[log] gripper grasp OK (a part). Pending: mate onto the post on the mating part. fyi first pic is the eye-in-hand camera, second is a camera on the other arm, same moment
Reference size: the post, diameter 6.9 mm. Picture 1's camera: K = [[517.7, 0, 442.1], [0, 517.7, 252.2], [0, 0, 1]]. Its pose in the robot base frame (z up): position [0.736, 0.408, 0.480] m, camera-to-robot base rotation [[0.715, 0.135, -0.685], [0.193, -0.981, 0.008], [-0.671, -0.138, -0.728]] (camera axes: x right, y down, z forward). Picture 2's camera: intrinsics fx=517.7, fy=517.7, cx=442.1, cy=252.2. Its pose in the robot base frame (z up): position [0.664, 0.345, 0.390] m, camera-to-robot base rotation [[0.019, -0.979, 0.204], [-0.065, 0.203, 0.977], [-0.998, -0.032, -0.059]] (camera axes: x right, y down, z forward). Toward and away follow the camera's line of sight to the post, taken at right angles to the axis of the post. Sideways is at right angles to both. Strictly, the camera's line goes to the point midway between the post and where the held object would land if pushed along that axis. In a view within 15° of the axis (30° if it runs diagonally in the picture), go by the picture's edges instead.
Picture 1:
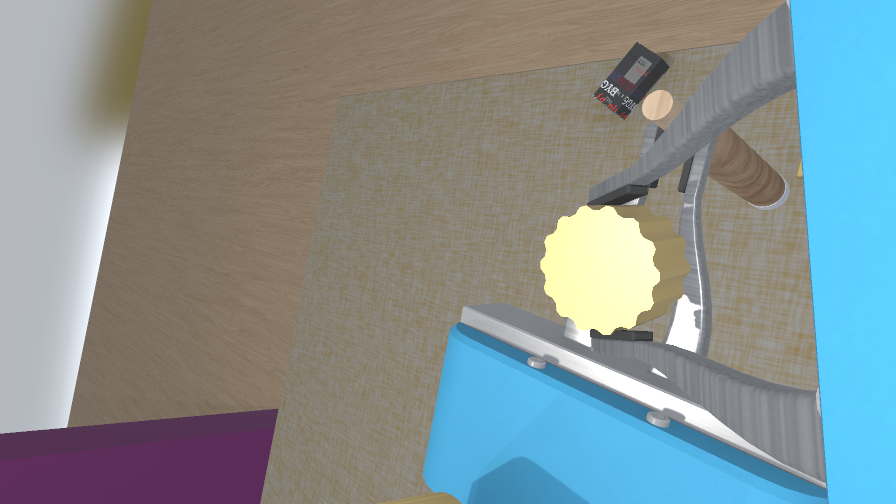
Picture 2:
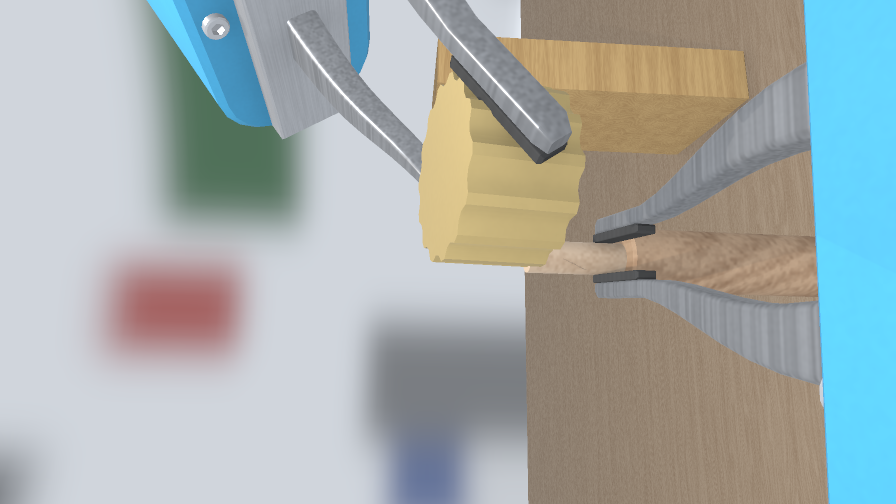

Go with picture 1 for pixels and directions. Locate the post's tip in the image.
x=657, y=105
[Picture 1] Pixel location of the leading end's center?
x=628, y=263
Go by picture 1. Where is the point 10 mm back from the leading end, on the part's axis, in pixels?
x=605, y=268
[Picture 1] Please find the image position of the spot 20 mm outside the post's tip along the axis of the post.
x=618, y=75
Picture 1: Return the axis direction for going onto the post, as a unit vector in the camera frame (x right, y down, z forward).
[0.68, 0.09, 0.72]
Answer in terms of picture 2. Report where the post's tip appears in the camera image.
x=526, y=256
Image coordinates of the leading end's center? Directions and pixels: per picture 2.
x=536, y=179
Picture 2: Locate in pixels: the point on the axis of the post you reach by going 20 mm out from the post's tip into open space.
x=432, y=253
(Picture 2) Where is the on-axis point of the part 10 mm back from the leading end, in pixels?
x=470, y=172
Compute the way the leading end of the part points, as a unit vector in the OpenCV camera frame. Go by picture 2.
[0.96, 0.06, 0.28]
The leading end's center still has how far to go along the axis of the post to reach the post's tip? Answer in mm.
9 mm
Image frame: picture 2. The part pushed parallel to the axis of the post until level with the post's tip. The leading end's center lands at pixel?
x=594, y=182
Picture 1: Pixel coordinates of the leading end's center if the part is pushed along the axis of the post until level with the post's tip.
x=644, y=266
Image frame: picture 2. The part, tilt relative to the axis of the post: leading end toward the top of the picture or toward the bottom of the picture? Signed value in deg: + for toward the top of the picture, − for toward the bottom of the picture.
-2
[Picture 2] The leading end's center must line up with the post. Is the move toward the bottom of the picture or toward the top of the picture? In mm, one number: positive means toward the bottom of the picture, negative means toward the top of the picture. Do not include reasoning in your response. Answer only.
+13
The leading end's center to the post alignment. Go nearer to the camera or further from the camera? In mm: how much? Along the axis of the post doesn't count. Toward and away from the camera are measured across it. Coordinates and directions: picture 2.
Further, 34 mm
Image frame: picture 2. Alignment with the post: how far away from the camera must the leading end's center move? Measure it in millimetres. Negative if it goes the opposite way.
+34
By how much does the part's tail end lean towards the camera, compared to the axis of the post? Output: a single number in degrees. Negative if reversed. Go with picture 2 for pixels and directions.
+10
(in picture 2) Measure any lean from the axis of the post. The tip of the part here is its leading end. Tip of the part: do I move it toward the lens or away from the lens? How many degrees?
Toward the lens, 10°
